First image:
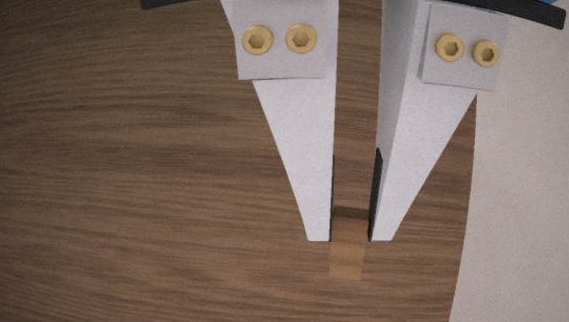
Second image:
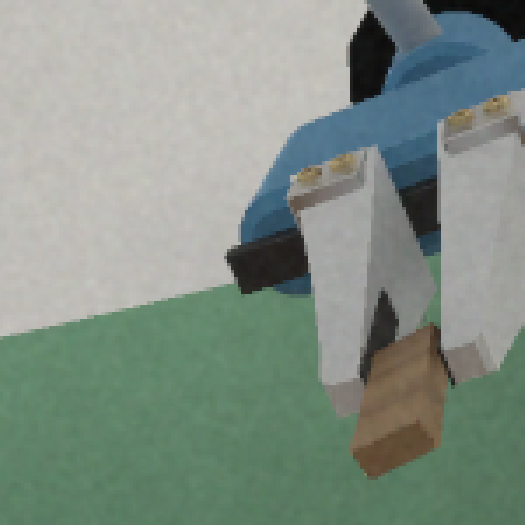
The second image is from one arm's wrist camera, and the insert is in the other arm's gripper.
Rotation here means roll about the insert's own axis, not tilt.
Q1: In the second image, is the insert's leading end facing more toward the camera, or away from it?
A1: toward
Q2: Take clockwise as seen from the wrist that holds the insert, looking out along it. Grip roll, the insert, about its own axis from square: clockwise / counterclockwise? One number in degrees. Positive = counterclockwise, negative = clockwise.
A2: -11
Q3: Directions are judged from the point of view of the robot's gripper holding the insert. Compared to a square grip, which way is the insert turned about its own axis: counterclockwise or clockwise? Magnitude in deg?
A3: 11° clockwise
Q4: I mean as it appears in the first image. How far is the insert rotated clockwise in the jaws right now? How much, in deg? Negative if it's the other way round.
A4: 11
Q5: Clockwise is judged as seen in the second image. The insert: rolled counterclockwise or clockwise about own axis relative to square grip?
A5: counterclockwise
